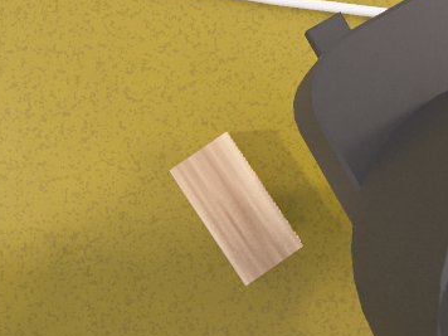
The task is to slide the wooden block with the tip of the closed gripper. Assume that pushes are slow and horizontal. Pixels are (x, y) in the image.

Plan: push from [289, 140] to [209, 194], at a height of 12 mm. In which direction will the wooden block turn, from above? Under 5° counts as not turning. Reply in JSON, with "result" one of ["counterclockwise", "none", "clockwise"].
{"result": "counterclockwise"}
